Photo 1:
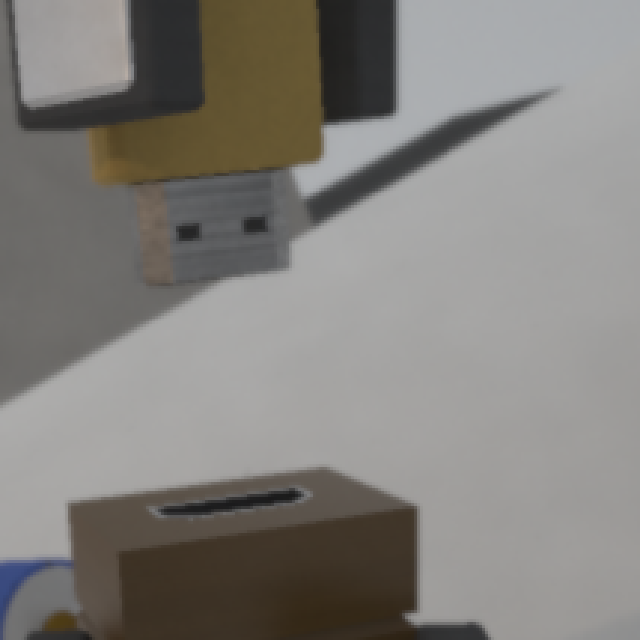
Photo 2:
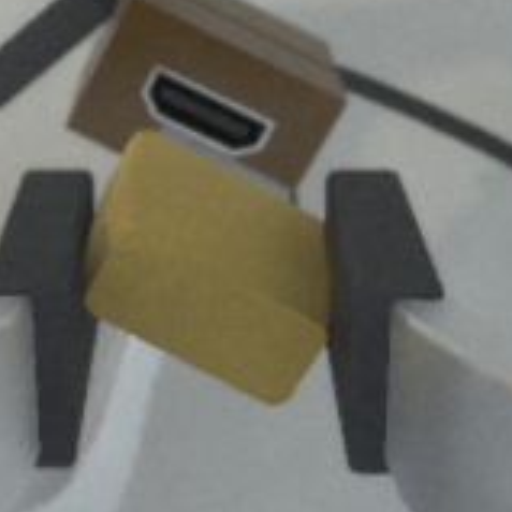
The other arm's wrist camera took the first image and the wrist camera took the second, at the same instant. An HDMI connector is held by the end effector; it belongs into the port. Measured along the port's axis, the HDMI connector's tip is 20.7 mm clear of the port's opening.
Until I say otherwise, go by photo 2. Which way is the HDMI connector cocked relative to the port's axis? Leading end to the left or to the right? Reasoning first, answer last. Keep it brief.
Leading end at (215, 173)
20 mm back along its center line: (208, 266)
If it were straight, that would be at (217, 271)
The difference has a component of 8.4 px to the left
At about 12.22 px/mm, that's 8.4 / 12.22 = 0.7 mm
Its back end leans asin(0.7 / 20) = 2° that way, so its leading end points to the right
So: Right
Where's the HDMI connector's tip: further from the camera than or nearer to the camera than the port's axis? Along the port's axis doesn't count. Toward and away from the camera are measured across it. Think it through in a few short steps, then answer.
Photo 2: leading end at (215, 173), port at (204, 115)
Photo 1: leading end at (217, 277), port at (234, 504)
Let g be the gap along the axis, d the offset away from photo 2's camera, and s the offset to the right in photo 2
s ≈ 1.1 mm
In photo 2 it looks 5.7 mm out along the axis: 0.35 g + 0.94 d - 0.01 s = 5.7
In photo 1 it looks 20.5 mm out along the axis: 0.97 g - 0.17 d + 0.19 s = 20.5
Solving: g = 20.6 mm, d = -1.6 mm
So: Nearer
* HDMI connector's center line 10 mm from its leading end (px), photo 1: (207, 162)
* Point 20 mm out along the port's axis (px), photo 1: (223, 286)
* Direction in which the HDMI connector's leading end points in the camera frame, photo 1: [0.10, 0.96, 0.25]
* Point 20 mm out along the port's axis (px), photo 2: (204, 186)
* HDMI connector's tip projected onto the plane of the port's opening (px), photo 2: (214, 101)
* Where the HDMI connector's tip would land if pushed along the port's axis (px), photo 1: (228, 499)
